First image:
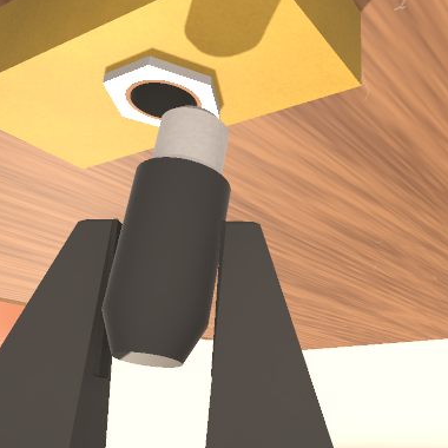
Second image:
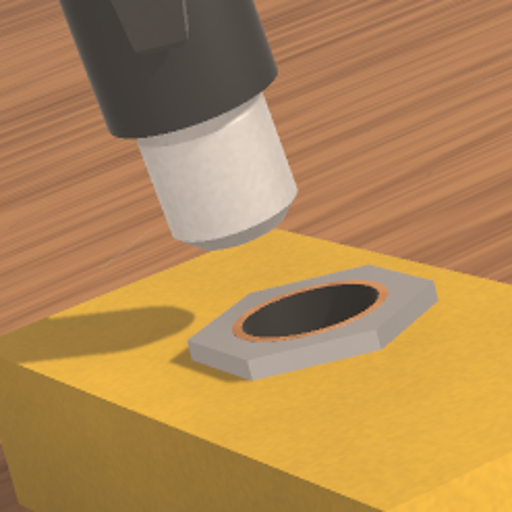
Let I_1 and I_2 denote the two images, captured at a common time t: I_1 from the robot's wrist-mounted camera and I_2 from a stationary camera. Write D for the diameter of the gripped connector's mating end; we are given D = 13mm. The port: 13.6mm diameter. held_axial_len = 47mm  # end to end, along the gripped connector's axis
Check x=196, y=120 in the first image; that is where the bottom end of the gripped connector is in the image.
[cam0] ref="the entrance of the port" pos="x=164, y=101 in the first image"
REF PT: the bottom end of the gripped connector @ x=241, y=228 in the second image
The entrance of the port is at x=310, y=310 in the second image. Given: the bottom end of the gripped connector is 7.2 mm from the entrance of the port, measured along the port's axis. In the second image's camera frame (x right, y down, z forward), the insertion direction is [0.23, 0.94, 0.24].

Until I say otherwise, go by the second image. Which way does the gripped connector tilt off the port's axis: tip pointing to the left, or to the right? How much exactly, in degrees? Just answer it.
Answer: right, 6°
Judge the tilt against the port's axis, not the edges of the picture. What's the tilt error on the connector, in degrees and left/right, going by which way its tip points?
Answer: 6° right
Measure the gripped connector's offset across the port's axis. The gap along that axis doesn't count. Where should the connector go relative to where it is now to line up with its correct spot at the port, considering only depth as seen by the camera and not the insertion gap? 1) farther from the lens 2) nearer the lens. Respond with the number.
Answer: 2
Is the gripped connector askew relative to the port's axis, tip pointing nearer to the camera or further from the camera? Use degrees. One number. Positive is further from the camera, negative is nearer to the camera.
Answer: +4
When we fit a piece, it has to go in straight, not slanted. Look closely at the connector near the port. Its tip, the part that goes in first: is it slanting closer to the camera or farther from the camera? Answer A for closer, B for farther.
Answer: B
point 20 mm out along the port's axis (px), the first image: x=154, y=190
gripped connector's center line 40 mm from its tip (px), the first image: x=156, y=317
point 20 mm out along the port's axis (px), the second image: x=259, y=111
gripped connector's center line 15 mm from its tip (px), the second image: x=189, y=89
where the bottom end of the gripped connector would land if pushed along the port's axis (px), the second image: x=259, y=297
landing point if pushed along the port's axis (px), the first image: x=199, y=88
